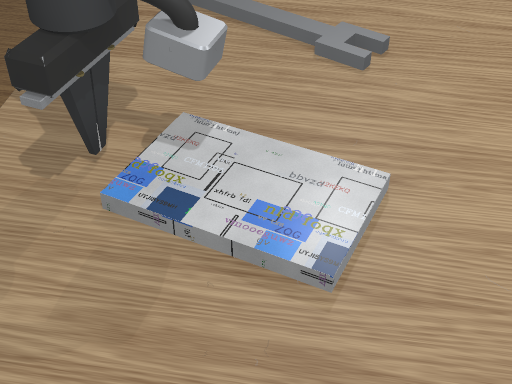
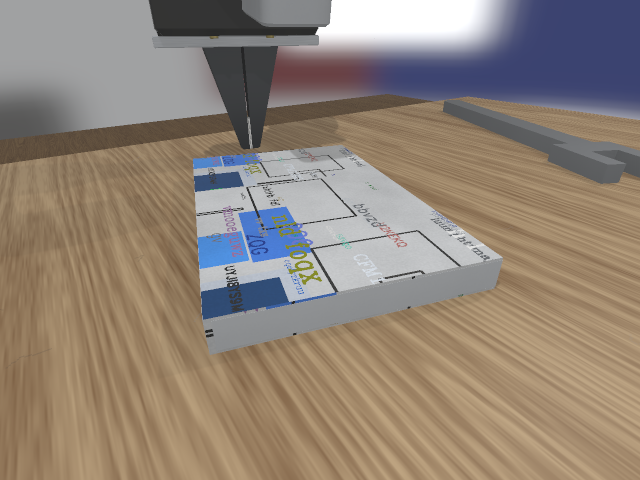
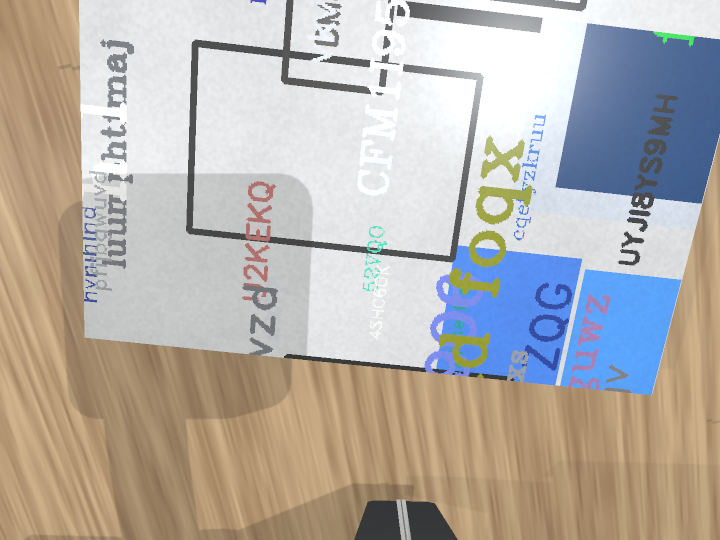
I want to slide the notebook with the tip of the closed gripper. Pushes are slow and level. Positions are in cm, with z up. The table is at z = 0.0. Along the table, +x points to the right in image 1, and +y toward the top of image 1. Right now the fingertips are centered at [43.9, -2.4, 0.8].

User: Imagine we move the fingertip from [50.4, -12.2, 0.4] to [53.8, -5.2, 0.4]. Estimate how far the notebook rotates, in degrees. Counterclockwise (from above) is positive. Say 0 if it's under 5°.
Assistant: -7
